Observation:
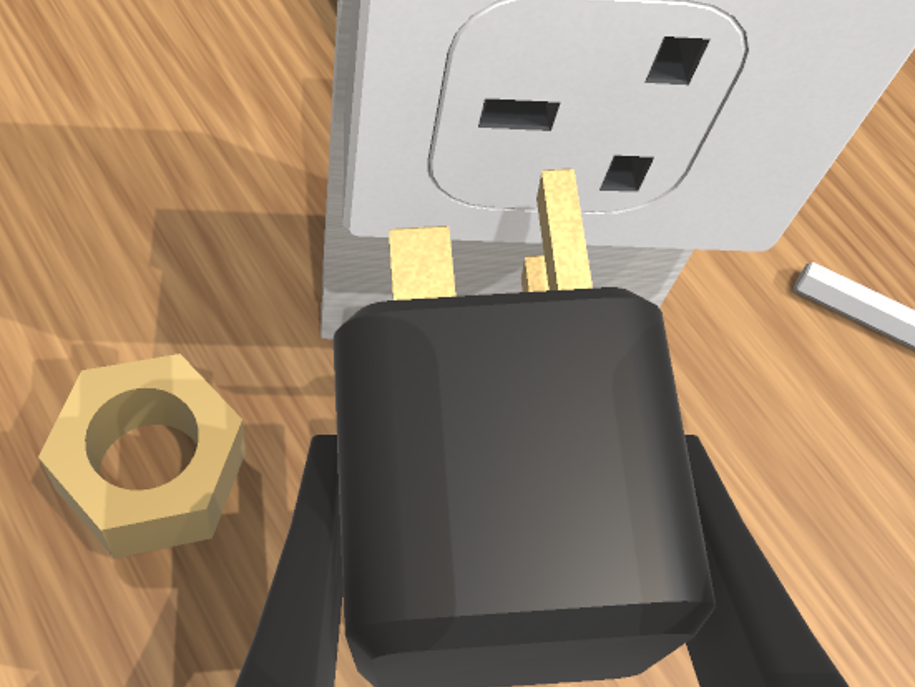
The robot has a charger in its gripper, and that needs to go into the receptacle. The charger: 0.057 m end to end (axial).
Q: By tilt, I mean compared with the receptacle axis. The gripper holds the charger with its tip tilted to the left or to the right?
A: The tip is tilted to the left.

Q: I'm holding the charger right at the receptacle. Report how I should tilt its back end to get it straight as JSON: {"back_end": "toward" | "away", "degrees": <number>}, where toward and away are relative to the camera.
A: {"back_end": "toward", "degrees": 4}

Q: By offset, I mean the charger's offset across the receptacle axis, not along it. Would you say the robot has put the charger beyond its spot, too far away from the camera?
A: Yes

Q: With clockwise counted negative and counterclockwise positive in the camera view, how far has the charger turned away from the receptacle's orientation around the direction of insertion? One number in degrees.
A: +6°

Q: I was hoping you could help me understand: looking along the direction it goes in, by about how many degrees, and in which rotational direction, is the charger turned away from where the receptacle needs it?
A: 6° counterclockwise

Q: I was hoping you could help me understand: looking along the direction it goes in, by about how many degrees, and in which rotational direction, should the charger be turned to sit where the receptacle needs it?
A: 6° clockwise

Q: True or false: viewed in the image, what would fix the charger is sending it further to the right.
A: True
